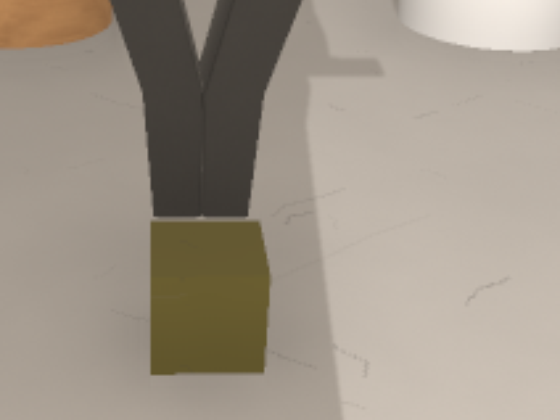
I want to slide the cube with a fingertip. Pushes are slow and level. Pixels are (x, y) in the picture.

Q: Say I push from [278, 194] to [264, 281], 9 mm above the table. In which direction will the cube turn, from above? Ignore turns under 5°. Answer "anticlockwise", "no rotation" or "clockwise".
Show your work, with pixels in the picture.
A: In the picture, it goes mostly down.
The center of mass is at [206, 295]. Projected to the push's height, it's at [206, 300].
The push's line passes right of the center of mass.
Pushing down, right of the center of mass, turns it clockwise.
Answer: clockwise
